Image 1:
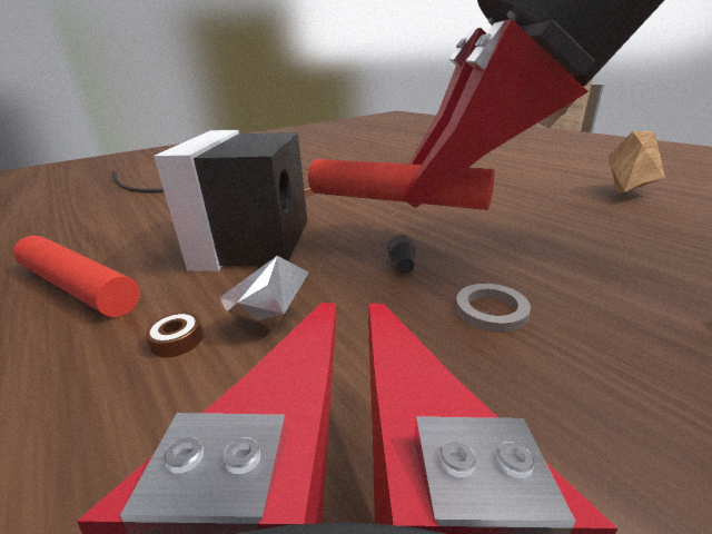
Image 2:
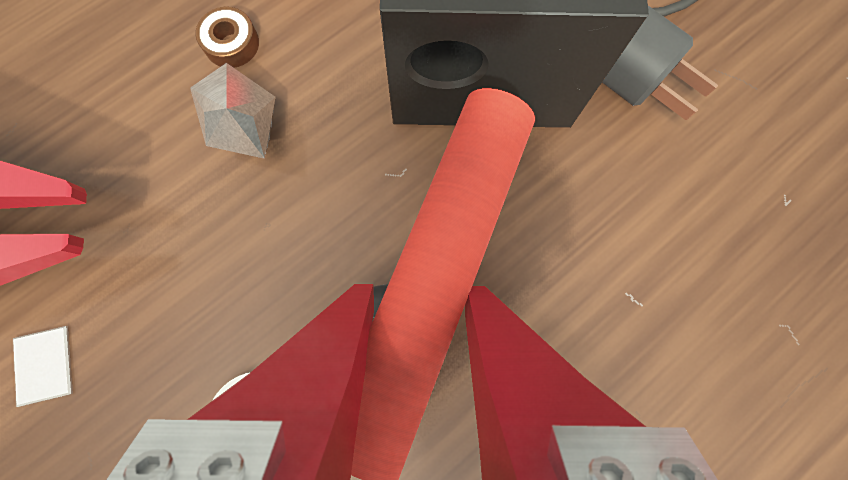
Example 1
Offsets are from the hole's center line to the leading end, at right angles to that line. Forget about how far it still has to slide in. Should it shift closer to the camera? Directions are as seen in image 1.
Yes

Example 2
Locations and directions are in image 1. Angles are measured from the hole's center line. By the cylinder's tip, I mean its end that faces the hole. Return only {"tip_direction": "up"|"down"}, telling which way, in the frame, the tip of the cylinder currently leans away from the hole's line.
{"tip_direction": "up"}

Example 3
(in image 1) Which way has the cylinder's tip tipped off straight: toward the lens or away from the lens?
Away from the lens, by 20°.

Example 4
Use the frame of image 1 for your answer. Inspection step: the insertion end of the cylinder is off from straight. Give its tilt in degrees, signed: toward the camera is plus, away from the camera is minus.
-20°

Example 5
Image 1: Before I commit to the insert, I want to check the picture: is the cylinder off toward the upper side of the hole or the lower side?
It's off toward the upper side in the picture.

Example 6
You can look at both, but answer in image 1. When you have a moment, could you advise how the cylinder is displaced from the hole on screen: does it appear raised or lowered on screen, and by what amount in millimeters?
Raised, 8.1 mm

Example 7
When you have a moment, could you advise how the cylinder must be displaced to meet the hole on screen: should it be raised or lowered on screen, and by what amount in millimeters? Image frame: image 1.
Lowered, 8.1 mm
